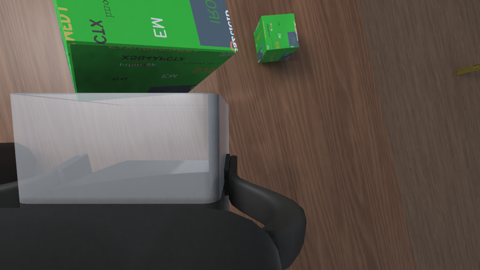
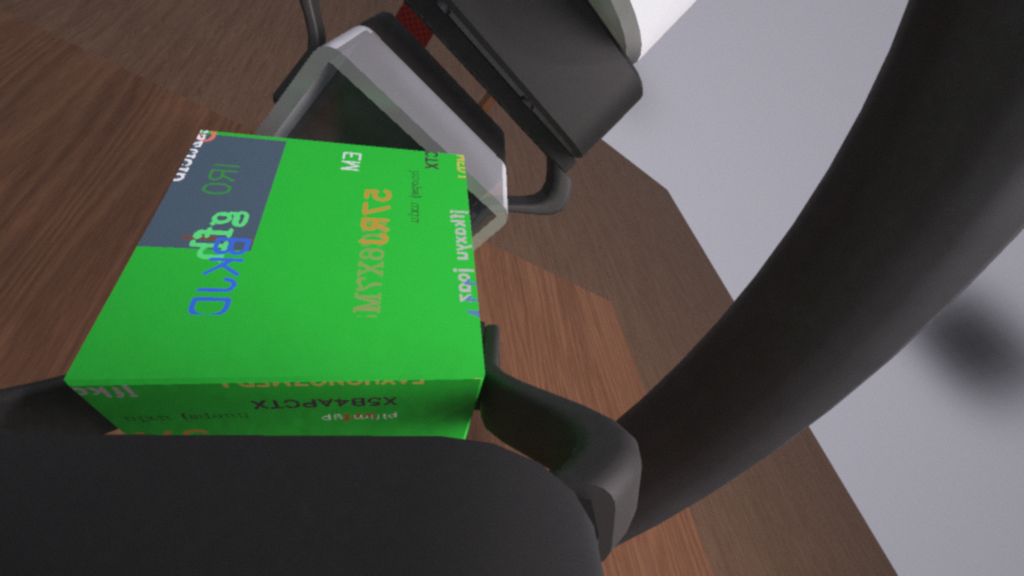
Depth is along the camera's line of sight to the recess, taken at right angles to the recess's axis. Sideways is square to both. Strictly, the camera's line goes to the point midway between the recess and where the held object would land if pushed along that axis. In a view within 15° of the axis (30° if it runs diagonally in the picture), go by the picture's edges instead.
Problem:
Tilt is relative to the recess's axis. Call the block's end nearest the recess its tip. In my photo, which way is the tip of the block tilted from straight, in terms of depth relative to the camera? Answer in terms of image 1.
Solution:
Toward the camera
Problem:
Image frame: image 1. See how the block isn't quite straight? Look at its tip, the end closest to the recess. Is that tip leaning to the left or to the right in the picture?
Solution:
Right
